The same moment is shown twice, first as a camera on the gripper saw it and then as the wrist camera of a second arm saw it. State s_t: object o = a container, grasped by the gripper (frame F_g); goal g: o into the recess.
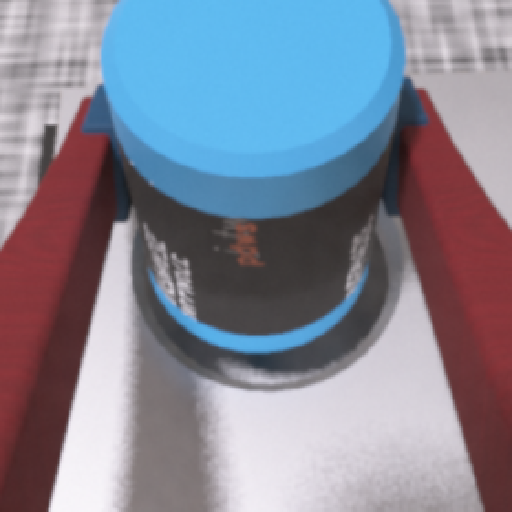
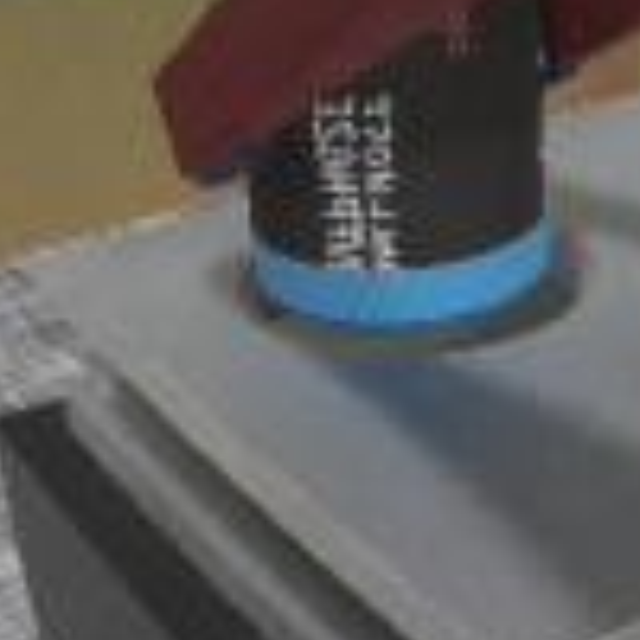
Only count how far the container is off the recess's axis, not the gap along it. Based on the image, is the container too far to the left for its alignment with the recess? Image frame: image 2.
Yes
